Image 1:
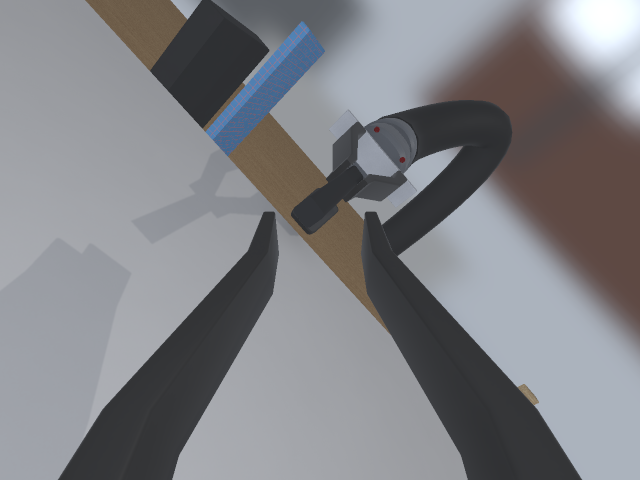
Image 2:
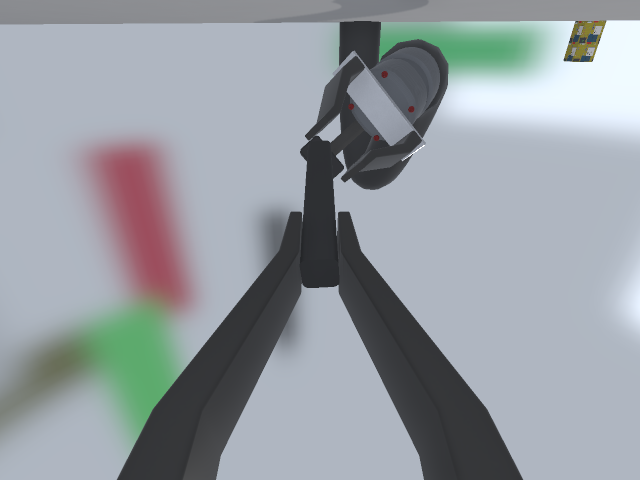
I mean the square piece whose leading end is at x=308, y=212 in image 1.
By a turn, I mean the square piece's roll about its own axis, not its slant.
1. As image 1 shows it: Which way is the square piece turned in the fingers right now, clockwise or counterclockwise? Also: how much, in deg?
5 degrees clockwise
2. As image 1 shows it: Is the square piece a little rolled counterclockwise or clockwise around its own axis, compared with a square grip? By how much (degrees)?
5 degrees clockwise
